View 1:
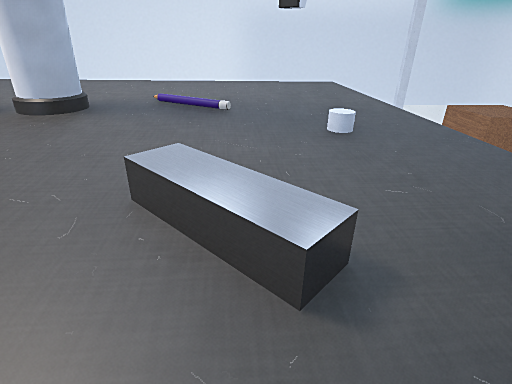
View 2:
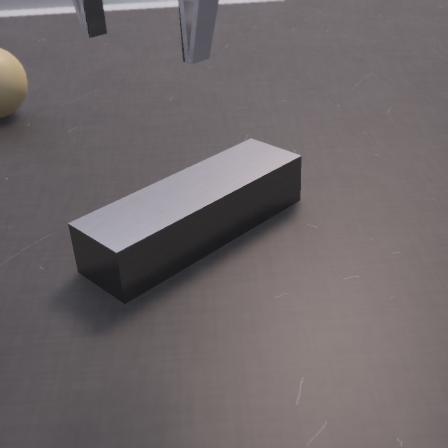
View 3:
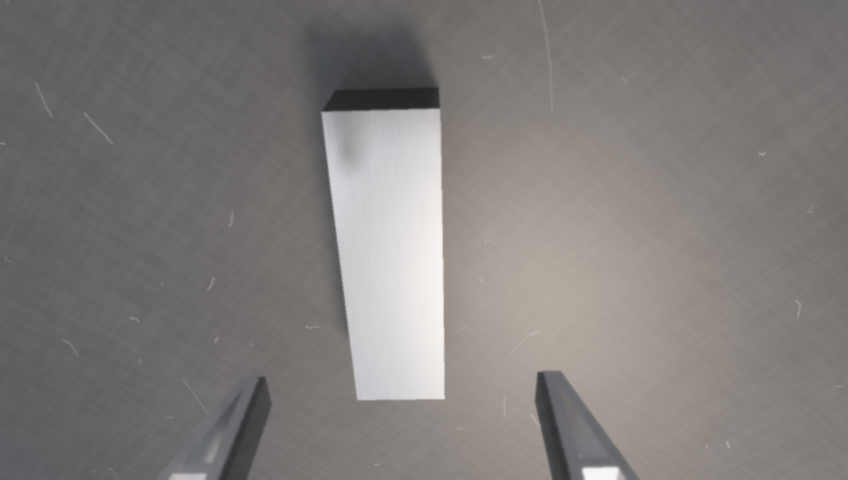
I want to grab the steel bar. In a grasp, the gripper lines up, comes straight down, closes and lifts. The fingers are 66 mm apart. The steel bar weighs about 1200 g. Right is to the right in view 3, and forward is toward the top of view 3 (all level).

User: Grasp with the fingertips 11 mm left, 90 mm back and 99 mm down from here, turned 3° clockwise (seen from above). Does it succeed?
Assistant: No
